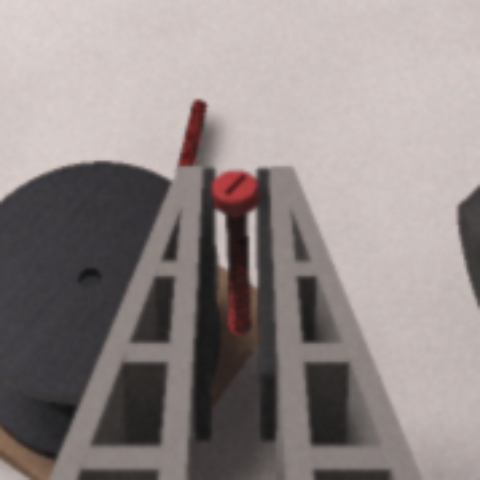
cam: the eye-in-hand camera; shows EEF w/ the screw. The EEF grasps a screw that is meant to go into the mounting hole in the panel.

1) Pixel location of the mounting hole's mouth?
(89,278)
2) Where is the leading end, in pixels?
(240,326)
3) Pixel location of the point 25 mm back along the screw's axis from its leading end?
(235,189)
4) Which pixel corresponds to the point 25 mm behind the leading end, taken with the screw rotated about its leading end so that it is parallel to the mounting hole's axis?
(238,213)
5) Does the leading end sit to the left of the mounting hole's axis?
No
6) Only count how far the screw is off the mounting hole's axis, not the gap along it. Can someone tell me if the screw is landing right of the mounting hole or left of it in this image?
It's landing right of it.
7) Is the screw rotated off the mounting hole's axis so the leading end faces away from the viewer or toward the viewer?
Toward
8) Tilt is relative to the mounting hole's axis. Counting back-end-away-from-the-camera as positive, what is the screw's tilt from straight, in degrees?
8 degrees
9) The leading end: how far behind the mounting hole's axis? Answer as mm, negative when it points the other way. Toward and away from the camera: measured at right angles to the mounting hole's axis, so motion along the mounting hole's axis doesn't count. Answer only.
-12
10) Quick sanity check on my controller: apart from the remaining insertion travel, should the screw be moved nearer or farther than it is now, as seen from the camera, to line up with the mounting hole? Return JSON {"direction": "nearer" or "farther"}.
{"direction": "farther"}
